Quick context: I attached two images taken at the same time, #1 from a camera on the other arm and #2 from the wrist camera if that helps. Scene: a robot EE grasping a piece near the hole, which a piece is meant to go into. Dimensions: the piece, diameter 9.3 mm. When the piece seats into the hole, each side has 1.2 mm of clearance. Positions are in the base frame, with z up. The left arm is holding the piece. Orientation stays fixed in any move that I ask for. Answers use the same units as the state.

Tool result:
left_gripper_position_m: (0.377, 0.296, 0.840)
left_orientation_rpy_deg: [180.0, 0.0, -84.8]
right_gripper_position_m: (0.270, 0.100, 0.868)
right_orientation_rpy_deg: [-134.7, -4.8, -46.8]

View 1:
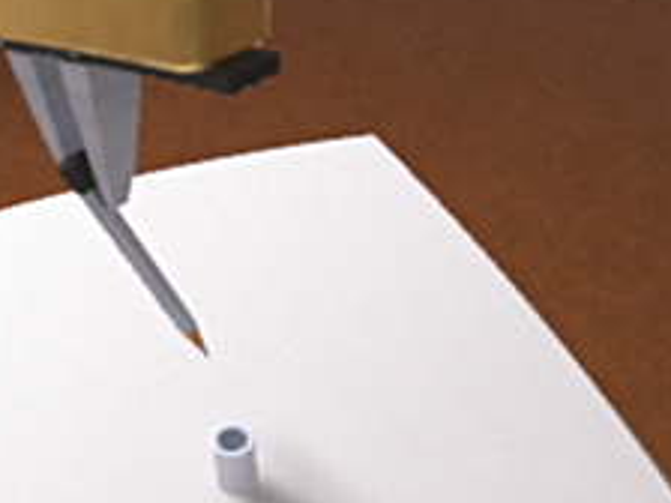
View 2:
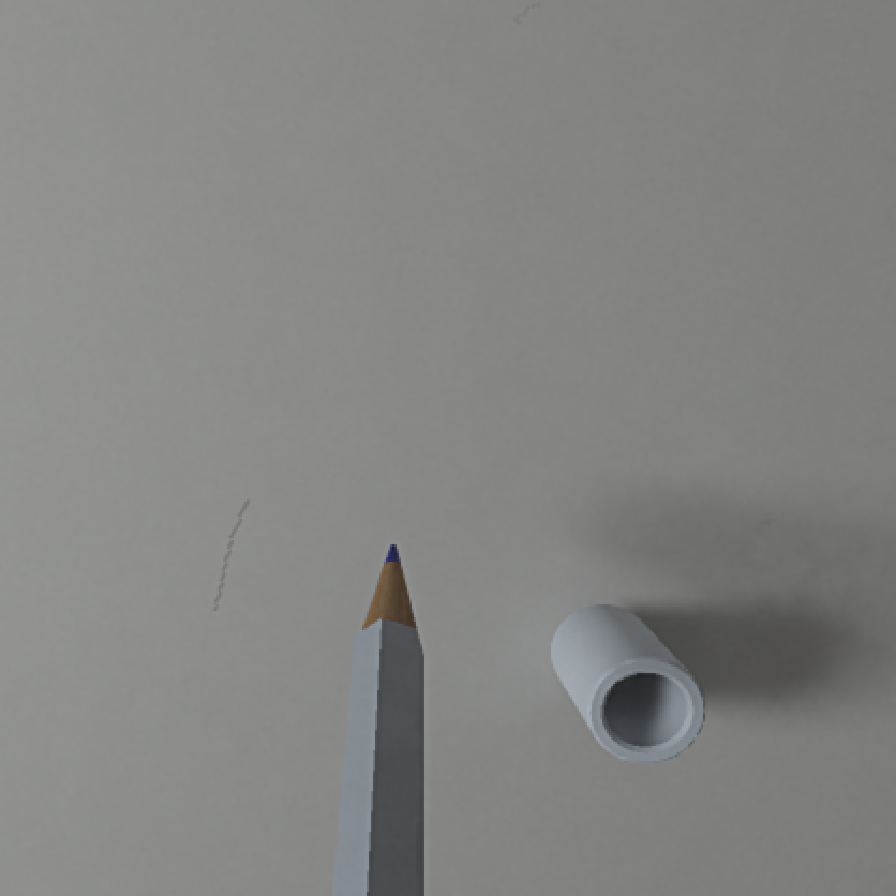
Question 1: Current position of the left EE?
(0.377, 0.296, 0.840)
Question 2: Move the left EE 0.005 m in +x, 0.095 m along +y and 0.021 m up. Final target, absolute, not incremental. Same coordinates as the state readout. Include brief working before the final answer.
Now at (0.377, 0.296, 0.840)
Move by (0.005, 0.095, 0.021)
x: 0.377 + 0.005 = 0.382
y: 0.296 + 0.095 = 0.391
z: 0.840 + 0.021 = 0.861
Final answer: (0.382, 0.391, 0.861)
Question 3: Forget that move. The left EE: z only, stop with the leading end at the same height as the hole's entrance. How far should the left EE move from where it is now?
(0.000, 0.000, -0.001)
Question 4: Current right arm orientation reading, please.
[-134.7, -4.8, -46.8]
